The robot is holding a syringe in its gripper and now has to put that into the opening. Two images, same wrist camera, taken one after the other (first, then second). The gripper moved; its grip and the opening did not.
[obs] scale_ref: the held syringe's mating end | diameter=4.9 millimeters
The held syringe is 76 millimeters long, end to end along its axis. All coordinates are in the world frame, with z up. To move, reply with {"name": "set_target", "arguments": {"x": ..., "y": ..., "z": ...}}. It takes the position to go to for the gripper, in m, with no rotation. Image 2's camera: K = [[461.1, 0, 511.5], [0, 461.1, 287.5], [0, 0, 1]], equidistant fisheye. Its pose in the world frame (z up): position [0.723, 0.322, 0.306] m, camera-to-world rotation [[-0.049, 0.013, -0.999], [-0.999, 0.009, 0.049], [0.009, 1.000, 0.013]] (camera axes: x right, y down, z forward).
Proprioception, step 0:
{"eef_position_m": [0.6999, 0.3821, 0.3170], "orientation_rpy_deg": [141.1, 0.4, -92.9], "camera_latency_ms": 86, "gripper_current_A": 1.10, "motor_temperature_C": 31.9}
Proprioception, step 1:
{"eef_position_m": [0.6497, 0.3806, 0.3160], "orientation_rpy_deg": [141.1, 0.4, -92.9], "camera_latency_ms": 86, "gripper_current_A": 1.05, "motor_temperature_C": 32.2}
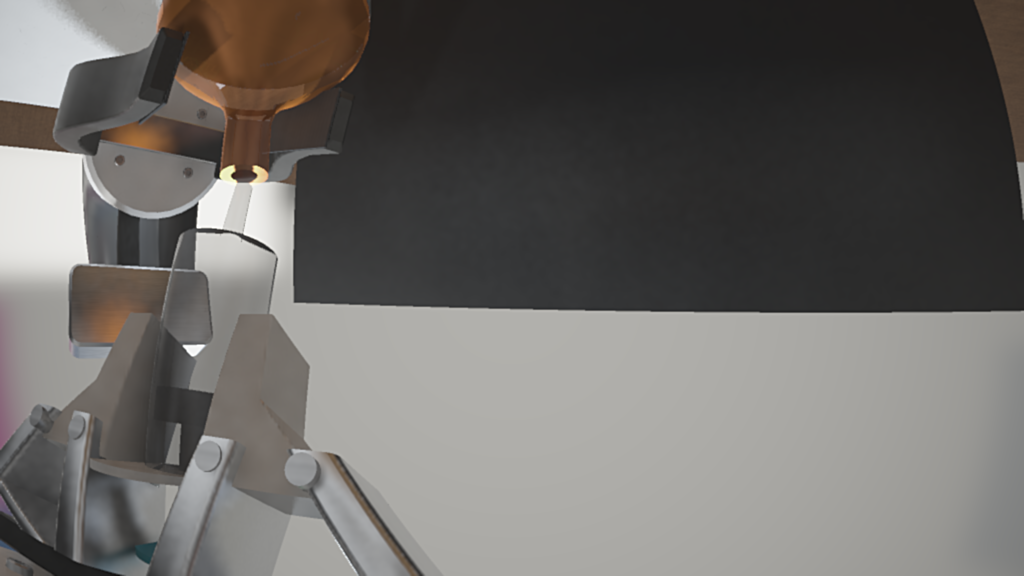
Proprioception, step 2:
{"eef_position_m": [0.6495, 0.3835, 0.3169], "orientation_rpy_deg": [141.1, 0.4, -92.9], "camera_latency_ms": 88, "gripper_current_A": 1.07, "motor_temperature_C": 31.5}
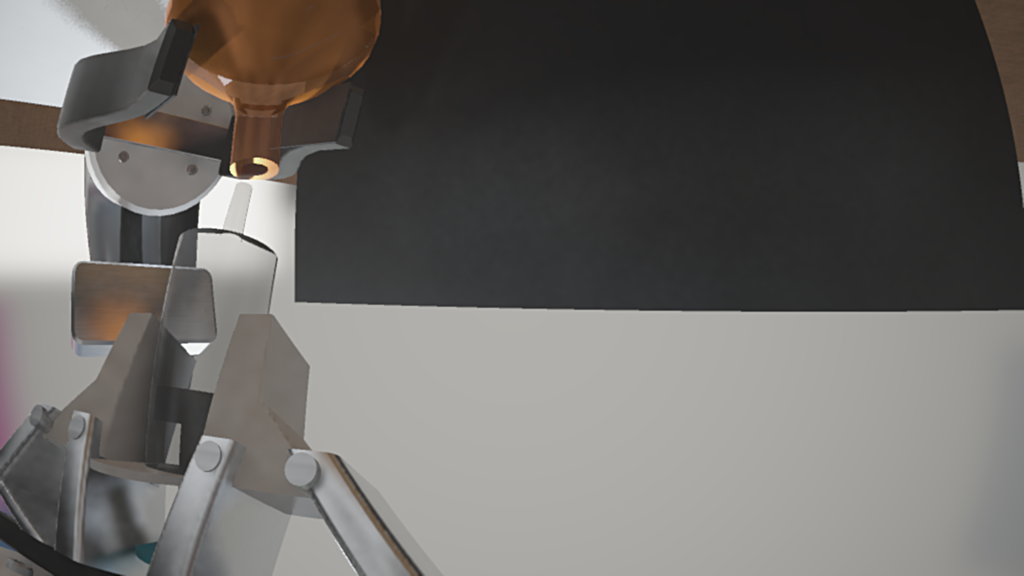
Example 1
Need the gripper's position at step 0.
[0.6999, 0.3821, 0.3170]

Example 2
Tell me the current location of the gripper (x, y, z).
[0.6495, 0.3835, 0.3169]
